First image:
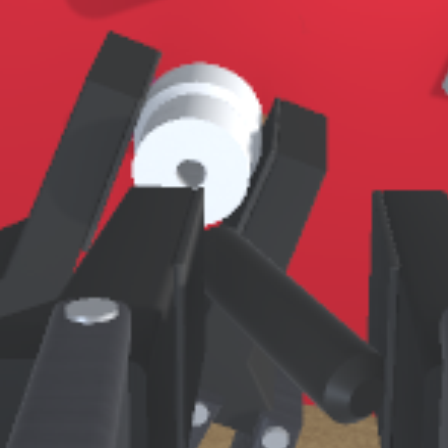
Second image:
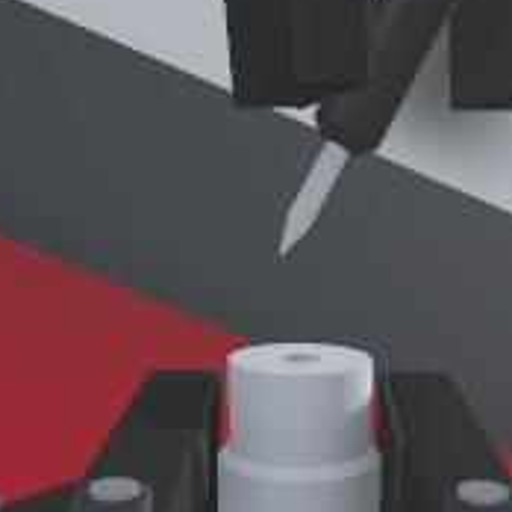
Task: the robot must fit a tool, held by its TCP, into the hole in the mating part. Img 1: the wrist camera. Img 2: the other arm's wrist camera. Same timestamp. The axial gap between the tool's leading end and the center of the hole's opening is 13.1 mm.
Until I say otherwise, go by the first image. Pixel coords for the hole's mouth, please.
[191, 173]

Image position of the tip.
[164, 209]

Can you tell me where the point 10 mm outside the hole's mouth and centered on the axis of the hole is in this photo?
[185, 200]

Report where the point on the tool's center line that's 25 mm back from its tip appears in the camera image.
[243, 282]

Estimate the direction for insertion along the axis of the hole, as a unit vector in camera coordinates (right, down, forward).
[-0.01, -0.41, 0.91]

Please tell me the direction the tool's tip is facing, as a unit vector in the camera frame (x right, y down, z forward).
[-0.50, -0.37, 0.78]

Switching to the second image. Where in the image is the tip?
[280, 255]

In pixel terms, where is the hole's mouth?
[300, 358]

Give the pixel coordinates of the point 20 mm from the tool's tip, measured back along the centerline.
[357, 109]

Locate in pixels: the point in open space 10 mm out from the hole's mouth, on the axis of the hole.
[301, 279]

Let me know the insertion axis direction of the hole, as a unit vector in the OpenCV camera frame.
[-0.01, 0.97, 0.24]

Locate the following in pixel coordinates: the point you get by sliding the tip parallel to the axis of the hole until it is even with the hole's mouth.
[280, 359]

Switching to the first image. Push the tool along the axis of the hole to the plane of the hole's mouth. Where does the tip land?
[173, 173]

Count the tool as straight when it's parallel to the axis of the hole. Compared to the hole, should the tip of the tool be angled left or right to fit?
Right.

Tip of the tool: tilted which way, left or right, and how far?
29° to the left

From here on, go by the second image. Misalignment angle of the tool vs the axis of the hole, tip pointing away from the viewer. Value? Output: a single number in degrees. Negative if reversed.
-11

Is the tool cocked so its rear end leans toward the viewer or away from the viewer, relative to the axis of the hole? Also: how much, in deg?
Away, 11°
